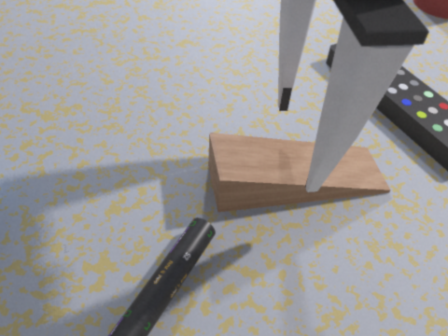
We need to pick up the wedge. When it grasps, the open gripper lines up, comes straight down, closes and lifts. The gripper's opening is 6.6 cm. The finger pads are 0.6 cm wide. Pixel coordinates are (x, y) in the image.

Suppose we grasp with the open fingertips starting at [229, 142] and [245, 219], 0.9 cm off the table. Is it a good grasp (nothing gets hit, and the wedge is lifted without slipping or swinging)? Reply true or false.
true
